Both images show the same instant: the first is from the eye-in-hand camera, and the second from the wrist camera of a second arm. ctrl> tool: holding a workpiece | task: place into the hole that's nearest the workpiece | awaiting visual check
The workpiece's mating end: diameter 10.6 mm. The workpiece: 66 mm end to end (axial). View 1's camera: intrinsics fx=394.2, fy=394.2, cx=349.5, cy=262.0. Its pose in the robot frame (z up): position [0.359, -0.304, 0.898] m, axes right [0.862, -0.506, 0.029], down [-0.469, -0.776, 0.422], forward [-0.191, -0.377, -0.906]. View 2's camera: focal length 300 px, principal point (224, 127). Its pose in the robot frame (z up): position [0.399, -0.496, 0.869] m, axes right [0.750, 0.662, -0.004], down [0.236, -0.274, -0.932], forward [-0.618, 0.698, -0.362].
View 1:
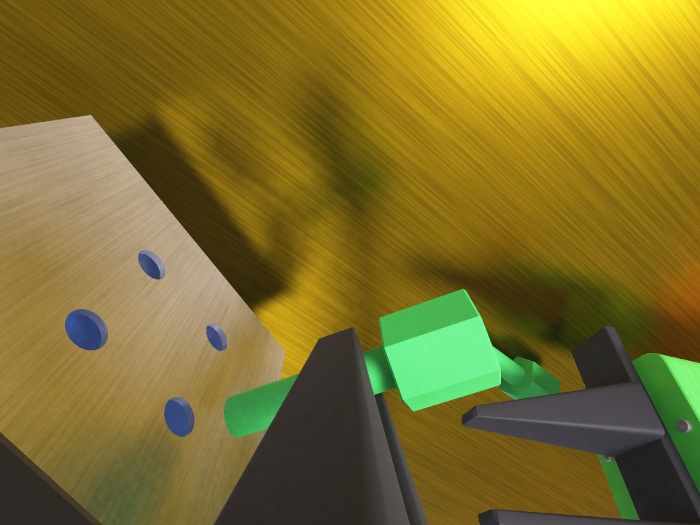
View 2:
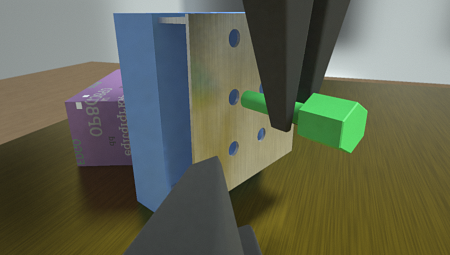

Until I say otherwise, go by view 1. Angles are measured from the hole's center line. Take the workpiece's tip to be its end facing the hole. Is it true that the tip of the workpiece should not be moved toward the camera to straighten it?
Yes

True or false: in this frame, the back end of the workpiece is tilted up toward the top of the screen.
False

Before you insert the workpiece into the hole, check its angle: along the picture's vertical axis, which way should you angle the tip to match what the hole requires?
Down

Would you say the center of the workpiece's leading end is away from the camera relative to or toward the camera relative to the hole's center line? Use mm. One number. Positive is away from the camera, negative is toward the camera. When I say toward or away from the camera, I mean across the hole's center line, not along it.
0.9

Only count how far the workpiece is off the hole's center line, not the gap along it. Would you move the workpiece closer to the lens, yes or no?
Yes

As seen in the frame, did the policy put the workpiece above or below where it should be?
Below

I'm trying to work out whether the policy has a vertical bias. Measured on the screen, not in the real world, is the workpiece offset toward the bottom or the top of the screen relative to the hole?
Bottom
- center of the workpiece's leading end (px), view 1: (235, 416)
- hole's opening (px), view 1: (179, 416)
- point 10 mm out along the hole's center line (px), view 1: (209, 401)
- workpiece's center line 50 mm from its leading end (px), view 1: (417, 357)
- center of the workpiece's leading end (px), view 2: (247, 99)
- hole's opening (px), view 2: (234, 97)
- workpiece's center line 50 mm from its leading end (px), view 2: (321, 119)
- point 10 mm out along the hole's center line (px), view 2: (246, 100)
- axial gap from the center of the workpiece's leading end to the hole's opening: 14.9 mm
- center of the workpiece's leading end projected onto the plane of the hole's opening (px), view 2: (228, 94)
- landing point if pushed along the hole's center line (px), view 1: (190, 438)

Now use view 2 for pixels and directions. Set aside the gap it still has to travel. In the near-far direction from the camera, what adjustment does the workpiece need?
Move it farther from the camera.

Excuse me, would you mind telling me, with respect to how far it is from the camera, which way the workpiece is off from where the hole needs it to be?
Too near the camera

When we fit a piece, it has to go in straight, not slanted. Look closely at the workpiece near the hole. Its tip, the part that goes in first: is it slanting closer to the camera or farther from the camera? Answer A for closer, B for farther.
B

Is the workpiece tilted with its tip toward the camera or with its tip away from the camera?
It's tilted 8° with its tip away from the camera.
